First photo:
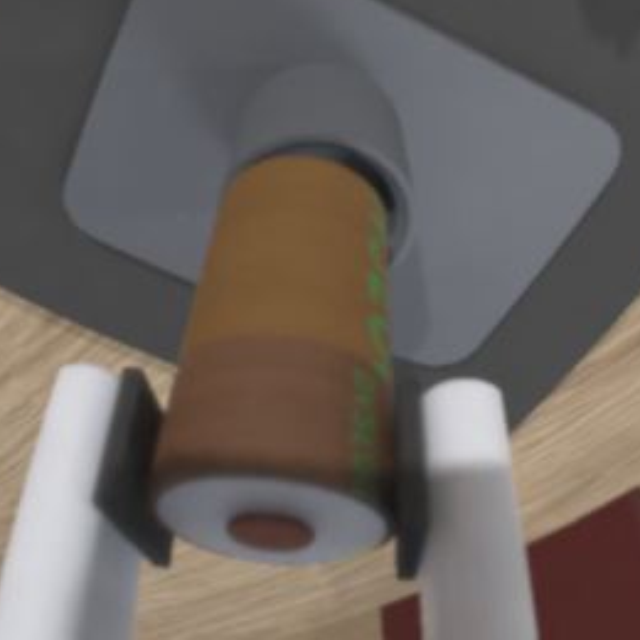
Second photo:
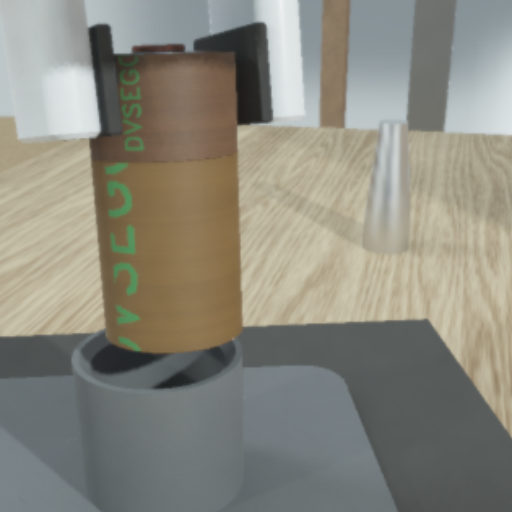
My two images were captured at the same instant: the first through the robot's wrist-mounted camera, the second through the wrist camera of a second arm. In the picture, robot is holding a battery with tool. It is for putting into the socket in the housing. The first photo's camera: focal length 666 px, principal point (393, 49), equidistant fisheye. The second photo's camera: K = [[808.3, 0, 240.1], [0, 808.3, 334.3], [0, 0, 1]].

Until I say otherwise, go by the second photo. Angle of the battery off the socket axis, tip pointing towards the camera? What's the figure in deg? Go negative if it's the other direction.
+6
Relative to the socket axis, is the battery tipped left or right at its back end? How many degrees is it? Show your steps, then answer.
Tip at (174, 331)
50 mm back along its center line: (158, 53)
If it were straight, that would be at (160, 54)
The difference has a component of 1.5 px left
At about 6.0 px/mm, that's 1.5 / 6.0 = 0.2 mm
Its back end leans asin(0.2 / 50) = 0° that way
Answer: 0°
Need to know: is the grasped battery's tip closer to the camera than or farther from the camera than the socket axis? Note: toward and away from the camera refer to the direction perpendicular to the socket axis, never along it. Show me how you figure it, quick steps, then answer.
The second photo: tip at (174, 331), socket at (157, 351)
The first photo: tip at (302, 222), socket at (317, 222)
Let g be the gap along the axis, d the offset away from the second photo's camera, and s the offset to the right in the second photo
s ≈ 3.5 mm
In the second photo it looks 3.7 mm out along the axis: 0.9 g + 0.44 d - 0.01 s = 3.7
In the first photo it looks 0.1 mm out along the axis: 0.57 g + 0.76 d - 0.31 s = 0.1
Solving: g = 5.3 mm, d = -2.5 mm
Answer: closer
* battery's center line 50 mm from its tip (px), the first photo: (270, 527)
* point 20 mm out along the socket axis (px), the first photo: (314, 303)
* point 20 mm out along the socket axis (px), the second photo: (151, 254)
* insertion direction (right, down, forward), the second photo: [0.01, 0.91, 0.42]
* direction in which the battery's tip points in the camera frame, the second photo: [0.03, 0.95, 0.32]
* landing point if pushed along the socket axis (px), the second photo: (176, 356)
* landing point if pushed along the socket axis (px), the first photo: (303, 204)
